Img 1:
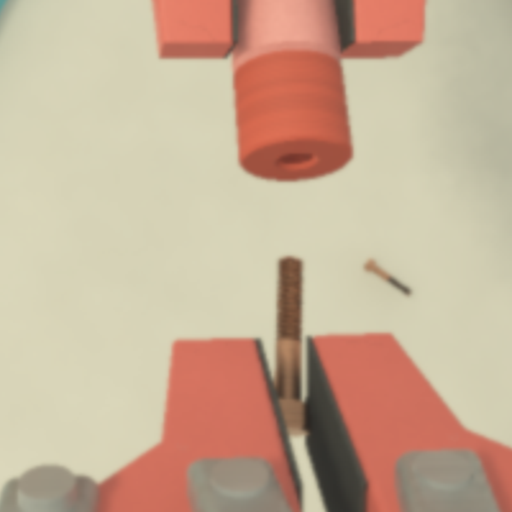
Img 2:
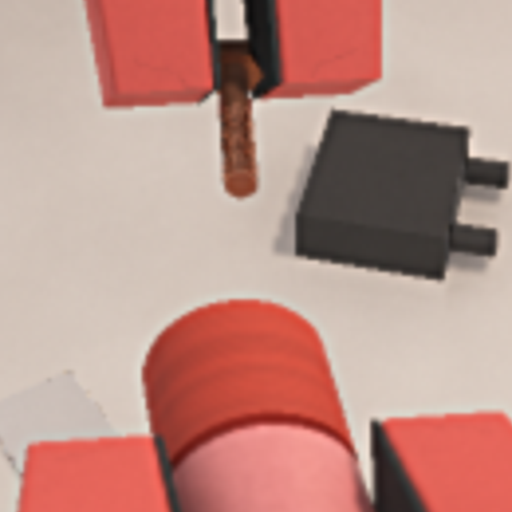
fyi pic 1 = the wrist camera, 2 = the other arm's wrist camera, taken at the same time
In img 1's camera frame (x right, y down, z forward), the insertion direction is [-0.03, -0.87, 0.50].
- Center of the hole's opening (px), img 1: (296, 161)
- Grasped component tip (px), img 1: (290, 260)
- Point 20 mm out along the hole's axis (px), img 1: (312, 323)
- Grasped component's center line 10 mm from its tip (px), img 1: (288, 349)
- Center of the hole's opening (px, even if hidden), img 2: (233, 366)
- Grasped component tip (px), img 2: (241, 185)
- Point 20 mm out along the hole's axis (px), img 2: (196, 206)
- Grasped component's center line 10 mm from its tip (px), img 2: (235, 112)
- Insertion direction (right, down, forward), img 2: [0.04, 0.49, -0.87]
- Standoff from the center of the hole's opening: 14.5 mm
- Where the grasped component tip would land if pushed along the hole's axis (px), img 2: (273, 302)
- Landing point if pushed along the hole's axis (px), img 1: (279, 141)

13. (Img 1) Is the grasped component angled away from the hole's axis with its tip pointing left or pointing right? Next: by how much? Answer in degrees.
6 deg right

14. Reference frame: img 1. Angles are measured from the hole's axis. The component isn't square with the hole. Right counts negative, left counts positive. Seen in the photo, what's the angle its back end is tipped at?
6°

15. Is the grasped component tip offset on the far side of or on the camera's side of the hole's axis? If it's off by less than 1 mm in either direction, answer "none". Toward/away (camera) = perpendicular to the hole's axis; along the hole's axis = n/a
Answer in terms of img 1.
Camera's side

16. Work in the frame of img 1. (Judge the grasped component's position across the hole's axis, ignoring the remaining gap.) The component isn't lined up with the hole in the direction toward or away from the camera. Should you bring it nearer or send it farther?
Farther

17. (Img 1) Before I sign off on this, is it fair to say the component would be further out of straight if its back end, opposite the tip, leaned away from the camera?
No
